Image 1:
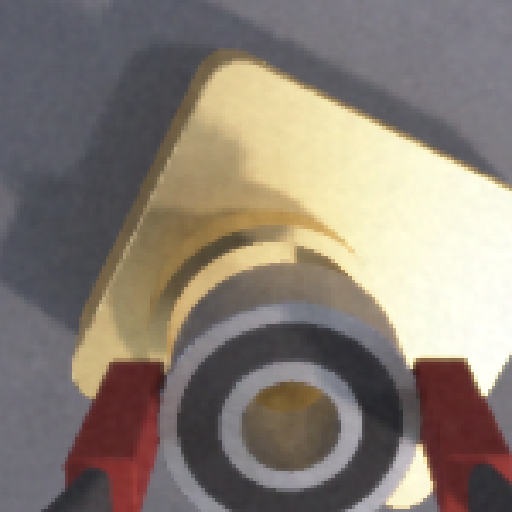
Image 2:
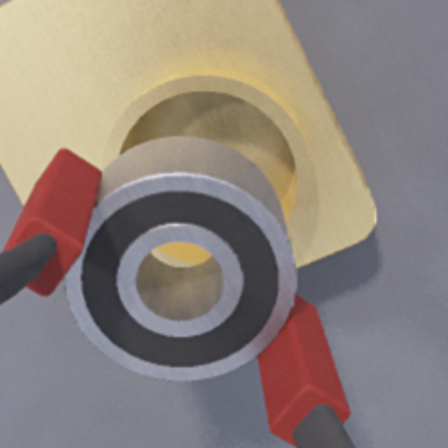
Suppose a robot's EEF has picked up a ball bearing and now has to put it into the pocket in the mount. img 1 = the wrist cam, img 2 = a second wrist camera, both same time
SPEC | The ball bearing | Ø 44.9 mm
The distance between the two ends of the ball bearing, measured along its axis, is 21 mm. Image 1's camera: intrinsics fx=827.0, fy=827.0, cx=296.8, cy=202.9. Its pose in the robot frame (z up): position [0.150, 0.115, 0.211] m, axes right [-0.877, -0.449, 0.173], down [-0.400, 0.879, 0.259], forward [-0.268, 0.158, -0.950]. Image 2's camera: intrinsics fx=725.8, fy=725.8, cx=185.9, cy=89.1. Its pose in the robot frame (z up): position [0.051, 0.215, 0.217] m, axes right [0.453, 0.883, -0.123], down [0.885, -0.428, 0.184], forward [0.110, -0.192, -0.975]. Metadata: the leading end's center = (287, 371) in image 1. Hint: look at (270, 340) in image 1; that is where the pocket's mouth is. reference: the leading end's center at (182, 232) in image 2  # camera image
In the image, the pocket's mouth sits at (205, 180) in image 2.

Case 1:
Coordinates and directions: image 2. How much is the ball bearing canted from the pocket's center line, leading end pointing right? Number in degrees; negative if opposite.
-7
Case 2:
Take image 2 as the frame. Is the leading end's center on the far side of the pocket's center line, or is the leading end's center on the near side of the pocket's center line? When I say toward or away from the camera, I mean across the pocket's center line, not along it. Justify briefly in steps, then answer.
Image 2: leading end at (182, 232), pocket at (205, 180)
Image 1: leading end at (287, 371), pocket at (270, 340)
Let g be the gap along the axis, d the offset away from image 2's camera, and s the offset to the right in image 2
s ≈ -1.2 mm
In image 2 it looks 12.4 mm out along the axis: 0.32 g + 0.95 d + 0.01 s = 12.4
In image 1 it looks 6.8 mm out along the axis: 0.44 g - 0.9 d + 0.03 s = 6.8
Solving: g = 25.0 mm, d = 4.6 mm
=> Far side
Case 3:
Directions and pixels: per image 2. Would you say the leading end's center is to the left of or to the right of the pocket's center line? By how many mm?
1.2 mm left
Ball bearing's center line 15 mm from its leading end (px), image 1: (289, 410)
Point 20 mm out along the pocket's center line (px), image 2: (196, 207)
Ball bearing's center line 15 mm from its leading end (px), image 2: (180, 267)
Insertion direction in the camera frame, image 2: [0.12, -0.18, 0.98]
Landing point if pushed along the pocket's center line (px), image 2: (195, 195)
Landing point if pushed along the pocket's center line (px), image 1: (269, 320)
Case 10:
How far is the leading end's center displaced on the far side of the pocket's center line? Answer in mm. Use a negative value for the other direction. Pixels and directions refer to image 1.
-4.7
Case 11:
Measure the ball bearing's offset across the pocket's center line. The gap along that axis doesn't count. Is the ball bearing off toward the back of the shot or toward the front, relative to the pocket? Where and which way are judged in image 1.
Toward the front
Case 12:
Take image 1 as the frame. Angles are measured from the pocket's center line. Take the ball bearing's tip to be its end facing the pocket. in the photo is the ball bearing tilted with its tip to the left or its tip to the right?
right
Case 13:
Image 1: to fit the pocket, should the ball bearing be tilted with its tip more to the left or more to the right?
left
